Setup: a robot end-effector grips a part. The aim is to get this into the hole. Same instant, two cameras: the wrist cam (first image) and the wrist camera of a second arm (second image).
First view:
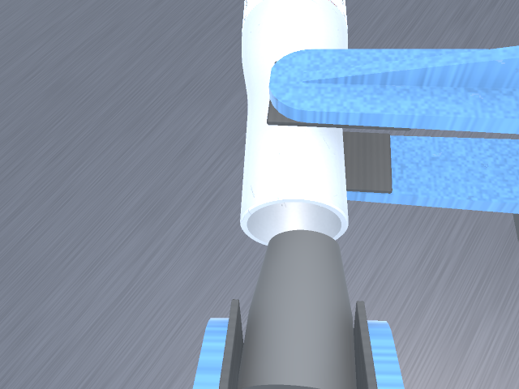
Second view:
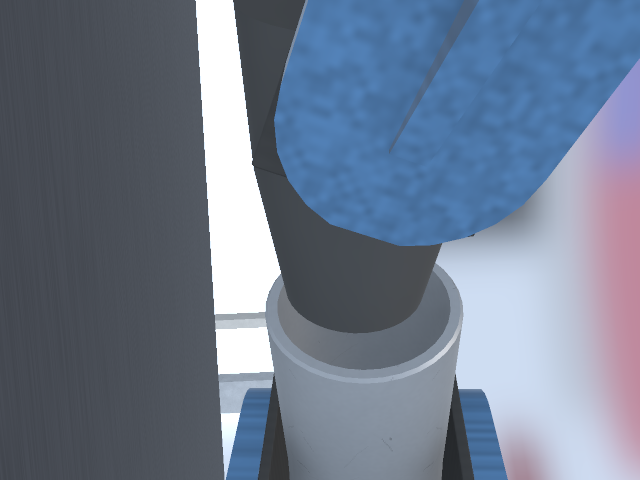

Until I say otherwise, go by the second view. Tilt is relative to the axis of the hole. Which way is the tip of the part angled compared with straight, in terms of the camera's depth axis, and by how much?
Toward the camera, 3.0°
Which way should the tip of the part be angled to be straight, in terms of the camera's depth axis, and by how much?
Away from the camera, 3.0°
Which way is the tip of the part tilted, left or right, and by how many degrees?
Left, 2.9 degrees
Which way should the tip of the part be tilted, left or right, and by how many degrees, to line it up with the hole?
Right, 2.9 degrees
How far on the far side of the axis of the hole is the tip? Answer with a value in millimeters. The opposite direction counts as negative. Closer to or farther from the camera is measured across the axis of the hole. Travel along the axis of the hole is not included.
-2.3
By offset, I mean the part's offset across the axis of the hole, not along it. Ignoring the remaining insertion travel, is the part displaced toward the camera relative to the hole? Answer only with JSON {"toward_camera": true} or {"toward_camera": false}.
{"toward_camera": true}
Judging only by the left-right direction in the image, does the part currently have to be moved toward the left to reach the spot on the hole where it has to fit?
No
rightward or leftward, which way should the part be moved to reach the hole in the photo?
rightward
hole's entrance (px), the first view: (293, 226)
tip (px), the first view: (303, 248)
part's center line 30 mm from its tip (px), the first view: (297, 379)
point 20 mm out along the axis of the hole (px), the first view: (293, 306)
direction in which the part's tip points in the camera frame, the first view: [0.10, -0.82, 0.57]
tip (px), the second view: (354, 284)
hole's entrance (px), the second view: (362, 300)
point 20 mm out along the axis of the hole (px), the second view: (361, 173)
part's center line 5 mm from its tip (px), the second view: (355, 252)
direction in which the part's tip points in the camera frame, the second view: [0.00, 0.81, 0.59]
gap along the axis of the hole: 5.3 mm
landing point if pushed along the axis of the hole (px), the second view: (354, 313)
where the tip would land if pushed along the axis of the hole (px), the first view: (303, 228)
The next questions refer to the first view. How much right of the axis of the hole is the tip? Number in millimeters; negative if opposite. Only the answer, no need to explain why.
+2.3
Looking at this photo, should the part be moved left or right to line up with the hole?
It should be moved left.
